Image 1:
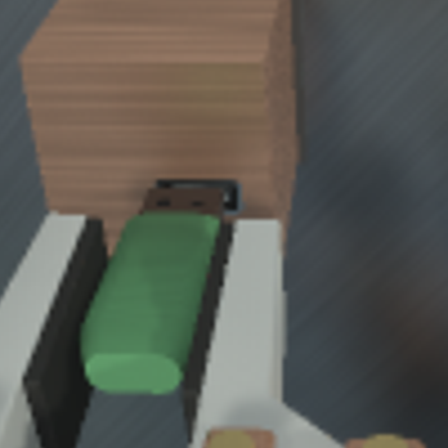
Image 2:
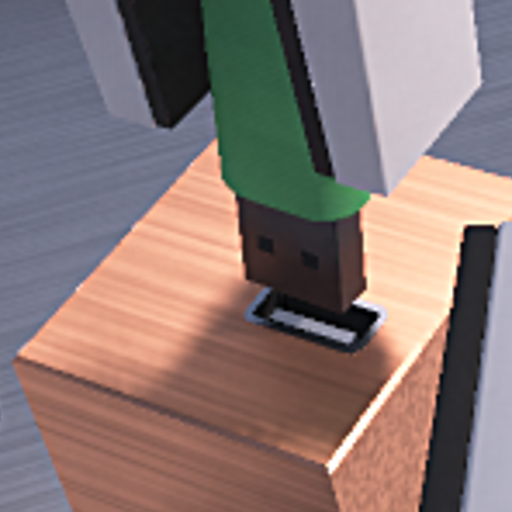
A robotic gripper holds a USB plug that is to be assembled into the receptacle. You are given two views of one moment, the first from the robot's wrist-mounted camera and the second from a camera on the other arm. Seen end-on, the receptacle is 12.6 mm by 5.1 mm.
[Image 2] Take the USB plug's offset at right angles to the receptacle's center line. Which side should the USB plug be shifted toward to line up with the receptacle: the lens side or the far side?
the lens side
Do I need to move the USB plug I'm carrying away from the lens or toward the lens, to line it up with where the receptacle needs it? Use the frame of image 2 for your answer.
I need to move it toward the lens.
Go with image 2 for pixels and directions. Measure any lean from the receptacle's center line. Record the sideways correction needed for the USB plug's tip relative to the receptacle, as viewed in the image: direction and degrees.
Right, 8°
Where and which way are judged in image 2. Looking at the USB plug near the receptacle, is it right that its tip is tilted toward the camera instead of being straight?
Yes
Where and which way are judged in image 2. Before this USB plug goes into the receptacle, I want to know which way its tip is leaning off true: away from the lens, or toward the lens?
Toward the lens
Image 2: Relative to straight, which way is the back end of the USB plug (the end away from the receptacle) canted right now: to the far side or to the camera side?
Far side
